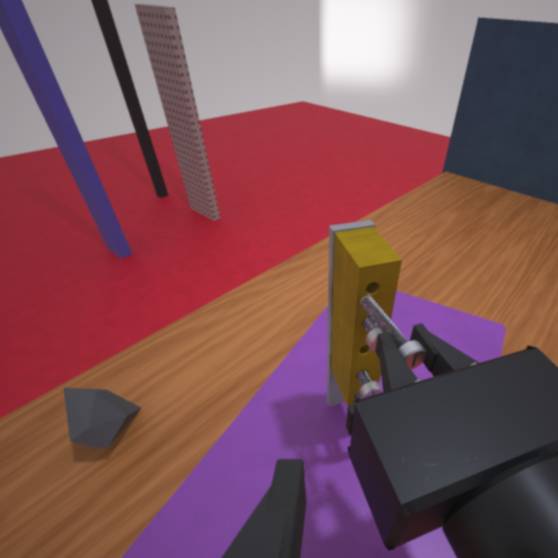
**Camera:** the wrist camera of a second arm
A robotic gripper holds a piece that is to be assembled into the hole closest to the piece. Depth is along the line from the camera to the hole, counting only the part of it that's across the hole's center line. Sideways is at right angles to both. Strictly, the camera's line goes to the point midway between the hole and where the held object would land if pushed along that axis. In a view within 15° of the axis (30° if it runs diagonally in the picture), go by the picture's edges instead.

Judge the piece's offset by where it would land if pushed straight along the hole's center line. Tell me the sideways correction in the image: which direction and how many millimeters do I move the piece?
Right, 9 mm
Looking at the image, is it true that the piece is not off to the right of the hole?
Yes
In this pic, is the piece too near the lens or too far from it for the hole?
Too far
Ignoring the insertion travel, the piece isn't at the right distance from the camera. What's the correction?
Bring it closer to the camera.
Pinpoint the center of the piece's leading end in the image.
(366, 300)
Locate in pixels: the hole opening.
(372, 288)
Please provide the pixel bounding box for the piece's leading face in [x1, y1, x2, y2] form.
[360, 295, 372, 305]
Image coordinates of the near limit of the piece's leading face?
(363, 296)
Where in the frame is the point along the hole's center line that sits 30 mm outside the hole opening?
(391, 314)
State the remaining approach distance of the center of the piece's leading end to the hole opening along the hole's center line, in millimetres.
3 mm
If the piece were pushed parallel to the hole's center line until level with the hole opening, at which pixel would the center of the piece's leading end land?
(364, 298)
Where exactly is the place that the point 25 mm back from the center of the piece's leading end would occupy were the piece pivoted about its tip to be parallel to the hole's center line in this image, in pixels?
(380, 322)
